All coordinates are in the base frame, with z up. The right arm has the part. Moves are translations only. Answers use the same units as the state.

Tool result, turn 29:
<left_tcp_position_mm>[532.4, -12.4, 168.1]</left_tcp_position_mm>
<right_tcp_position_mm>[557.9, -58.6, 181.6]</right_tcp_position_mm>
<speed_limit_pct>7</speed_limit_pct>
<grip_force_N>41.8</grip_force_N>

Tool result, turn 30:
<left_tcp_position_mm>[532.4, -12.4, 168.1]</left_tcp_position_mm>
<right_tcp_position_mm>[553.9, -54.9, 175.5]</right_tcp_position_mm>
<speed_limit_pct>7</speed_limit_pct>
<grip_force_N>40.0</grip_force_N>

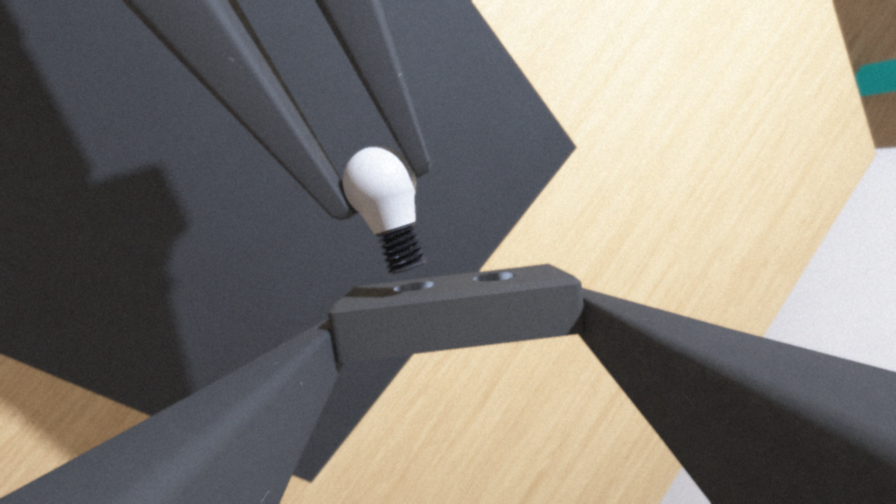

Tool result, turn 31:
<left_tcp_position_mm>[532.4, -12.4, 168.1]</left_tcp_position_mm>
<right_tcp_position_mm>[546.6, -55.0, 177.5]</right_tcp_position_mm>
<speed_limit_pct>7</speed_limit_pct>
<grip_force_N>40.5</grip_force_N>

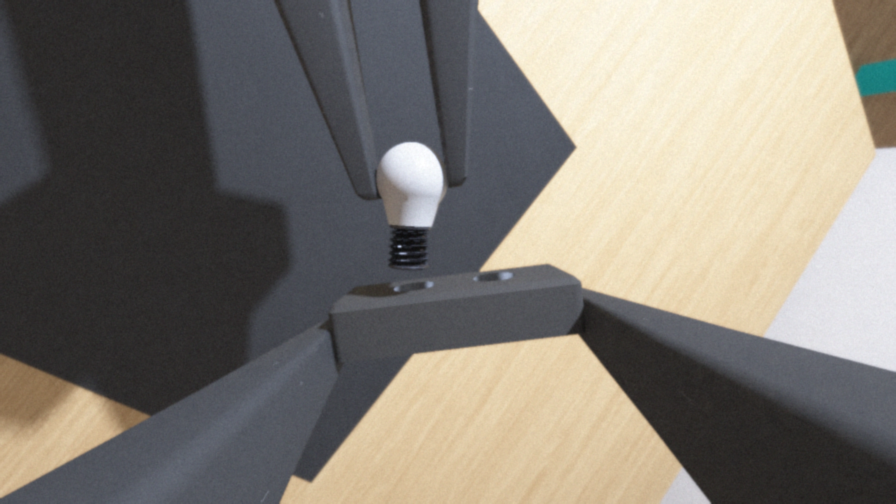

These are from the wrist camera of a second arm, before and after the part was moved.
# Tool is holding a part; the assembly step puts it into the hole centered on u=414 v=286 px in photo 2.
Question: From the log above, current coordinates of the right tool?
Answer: [546.6, -55.0, 177.5]

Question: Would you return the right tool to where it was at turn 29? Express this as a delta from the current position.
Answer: [11.3, -3.6, 4.1]

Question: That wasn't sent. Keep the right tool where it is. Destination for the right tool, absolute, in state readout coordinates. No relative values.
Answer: [546.6, -55.0, 177.5]
